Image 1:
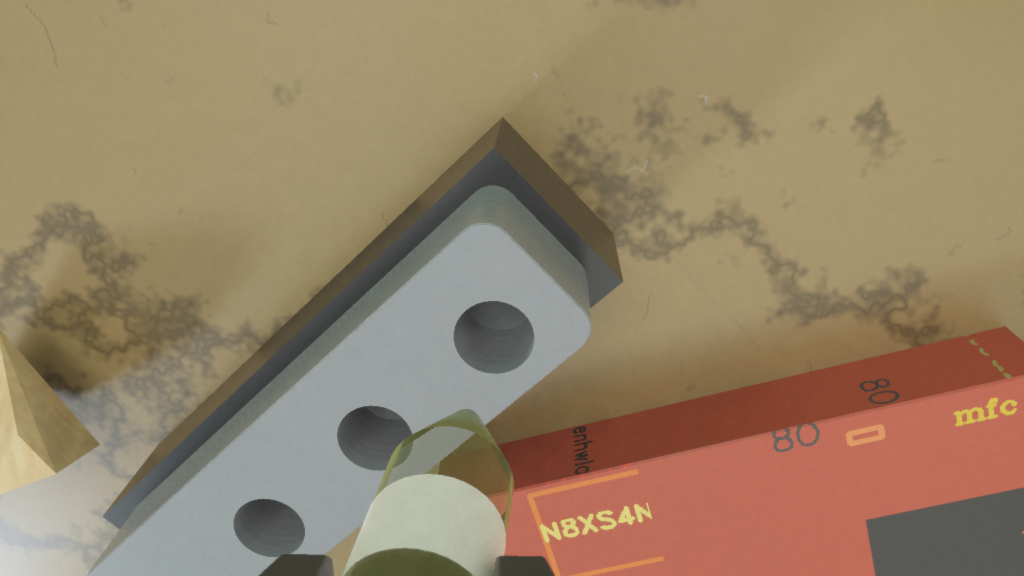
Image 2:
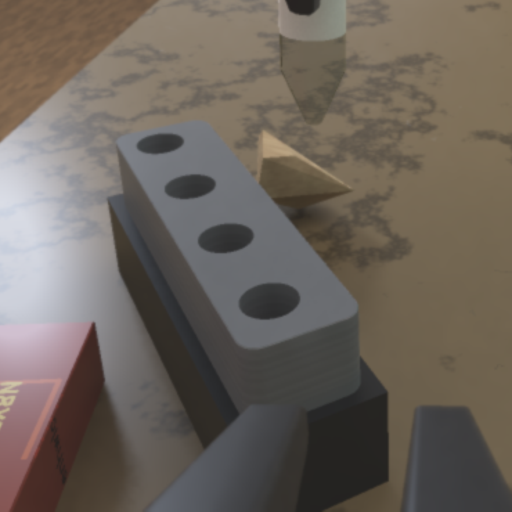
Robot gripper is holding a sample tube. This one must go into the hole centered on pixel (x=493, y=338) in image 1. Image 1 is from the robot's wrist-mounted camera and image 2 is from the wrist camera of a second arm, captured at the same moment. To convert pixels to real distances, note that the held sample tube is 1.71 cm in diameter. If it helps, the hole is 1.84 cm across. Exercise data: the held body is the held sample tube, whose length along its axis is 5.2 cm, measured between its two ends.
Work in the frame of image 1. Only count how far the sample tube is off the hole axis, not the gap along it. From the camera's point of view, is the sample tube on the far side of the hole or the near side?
The near side

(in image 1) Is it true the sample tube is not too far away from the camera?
Yes

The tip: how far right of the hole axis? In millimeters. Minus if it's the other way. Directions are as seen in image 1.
-2.5

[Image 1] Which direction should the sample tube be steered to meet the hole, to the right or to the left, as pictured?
It should be steered to the right.

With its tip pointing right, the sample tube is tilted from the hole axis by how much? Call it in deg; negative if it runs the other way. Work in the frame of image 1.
3

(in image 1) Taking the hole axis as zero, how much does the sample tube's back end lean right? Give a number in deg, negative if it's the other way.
-3
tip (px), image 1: (466, 421)
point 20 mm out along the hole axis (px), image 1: (487, 381)
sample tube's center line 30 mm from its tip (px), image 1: (429, 555)
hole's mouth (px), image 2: (269, 300)
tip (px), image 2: (313, 122)
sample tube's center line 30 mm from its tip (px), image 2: (312, 16)
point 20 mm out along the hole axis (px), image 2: (265, 245)
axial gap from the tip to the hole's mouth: 62.5 mm
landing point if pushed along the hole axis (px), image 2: (322, 308)
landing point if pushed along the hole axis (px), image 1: (493, 268)

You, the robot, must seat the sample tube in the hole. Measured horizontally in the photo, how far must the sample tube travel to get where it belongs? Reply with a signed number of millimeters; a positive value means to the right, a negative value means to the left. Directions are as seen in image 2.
-15.5 mm

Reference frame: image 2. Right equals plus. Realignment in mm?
-15.5 mm

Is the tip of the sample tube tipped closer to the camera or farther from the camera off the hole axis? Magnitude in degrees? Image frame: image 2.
closer, 2°
